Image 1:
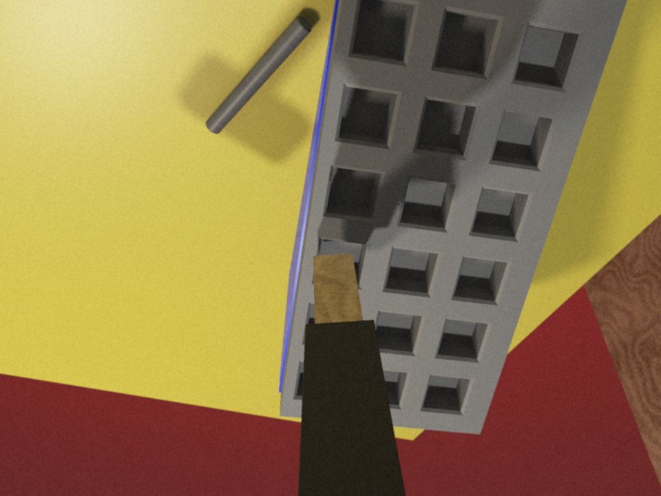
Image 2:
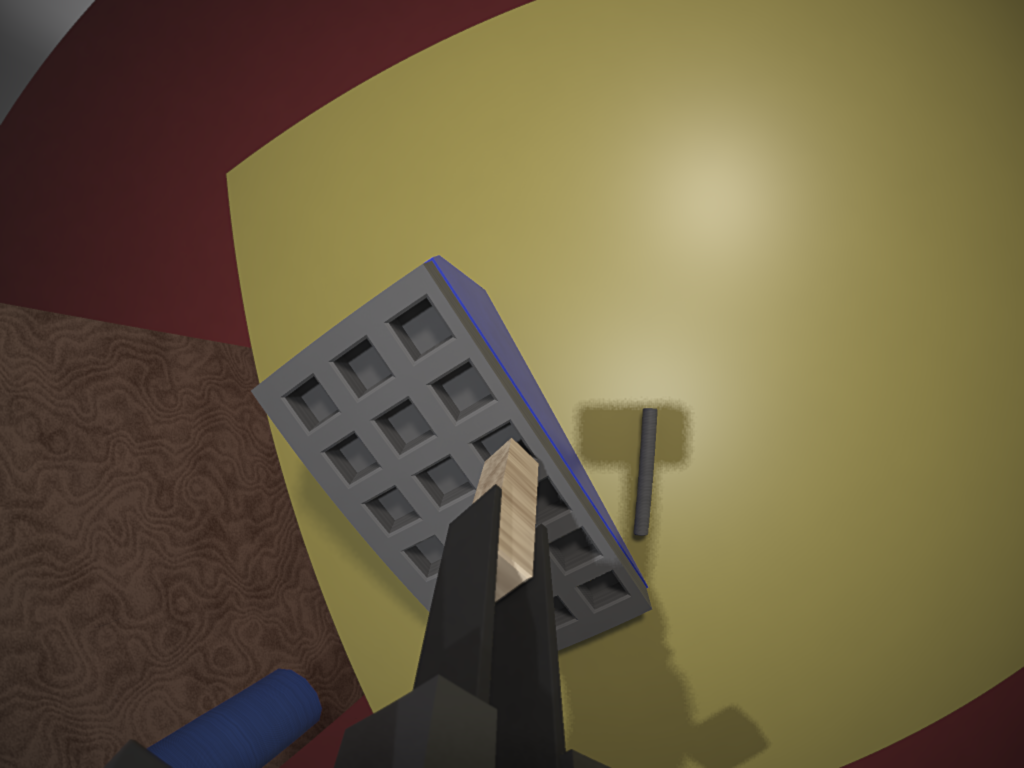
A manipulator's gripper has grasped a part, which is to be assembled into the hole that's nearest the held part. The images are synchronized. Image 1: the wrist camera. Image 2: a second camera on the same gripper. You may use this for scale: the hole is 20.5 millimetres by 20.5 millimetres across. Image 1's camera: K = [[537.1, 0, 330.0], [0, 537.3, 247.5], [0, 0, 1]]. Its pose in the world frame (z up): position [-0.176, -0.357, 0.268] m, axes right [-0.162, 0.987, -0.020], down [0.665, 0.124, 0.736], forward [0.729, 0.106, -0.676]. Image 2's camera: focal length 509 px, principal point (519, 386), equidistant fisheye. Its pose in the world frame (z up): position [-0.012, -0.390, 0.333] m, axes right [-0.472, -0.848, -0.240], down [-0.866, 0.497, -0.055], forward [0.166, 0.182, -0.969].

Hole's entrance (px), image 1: (341, 263)
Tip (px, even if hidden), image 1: (333, 270)
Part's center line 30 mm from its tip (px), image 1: (337, 308)
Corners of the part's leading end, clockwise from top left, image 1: (315, 256), (349, 254), (351, 283), (318, 286)
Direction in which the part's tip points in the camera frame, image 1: [-0.04, -0.45, 0.89]
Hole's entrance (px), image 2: (502, 451)
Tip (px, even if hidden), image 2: (511, 461)
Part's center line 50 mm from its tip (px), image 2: (501, 519)
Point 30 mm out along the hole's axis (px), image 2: (498, 483)
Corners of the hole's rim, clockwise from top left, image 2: (471, 444), (509, 423), (533, 458), (495, 478)
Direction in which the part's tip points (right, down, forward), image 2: [0.05, -0.26, 0.96]
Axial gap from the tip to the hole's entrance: 11.7 mm
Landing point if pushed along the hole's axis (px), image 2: (512, 450)
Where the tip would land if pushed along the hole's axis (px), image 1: (332, 258)
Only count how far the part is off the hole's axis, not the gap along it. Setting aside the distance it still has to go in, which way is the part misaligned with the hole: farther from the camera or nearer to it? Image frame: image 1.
Nearer
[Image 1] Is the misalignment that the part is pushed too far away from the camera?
No
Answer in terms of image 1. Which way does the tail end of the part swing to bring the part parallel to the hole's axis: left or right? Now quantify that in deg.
Right, 1°
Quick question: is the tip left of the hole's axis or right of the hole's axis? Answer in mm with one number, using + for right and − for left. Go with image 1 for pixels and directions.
-3.6
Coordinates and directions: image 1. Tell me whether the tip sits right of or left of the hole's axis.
Left
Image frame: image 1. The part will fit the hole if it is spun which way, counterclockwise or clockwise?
clockwise
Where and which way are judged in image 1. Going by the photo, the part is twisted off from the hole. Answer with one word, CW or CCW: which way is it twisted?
CCW
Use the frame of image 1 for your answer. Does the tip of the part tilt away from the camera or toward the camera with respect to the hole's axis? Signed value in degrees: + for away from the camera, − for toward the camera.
-3
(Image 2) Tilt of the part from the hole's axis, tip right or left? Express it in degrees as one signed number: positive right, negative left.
2
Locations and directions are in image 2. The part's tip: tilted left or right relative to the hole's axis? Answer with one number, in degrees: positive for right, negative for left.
2
